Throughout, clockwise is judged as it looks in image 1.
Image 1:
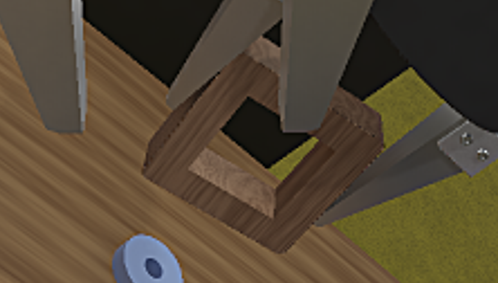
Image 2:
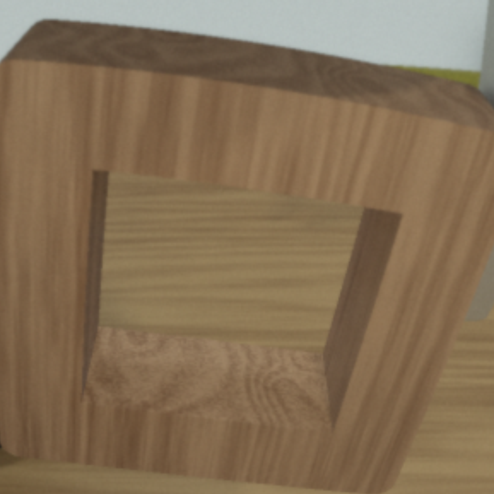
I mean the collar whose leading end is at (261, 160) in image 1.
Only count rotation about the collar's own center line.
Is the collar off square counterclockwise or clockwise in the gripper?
Counterclockwise

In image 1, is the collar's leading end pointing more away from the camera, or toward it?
Toward
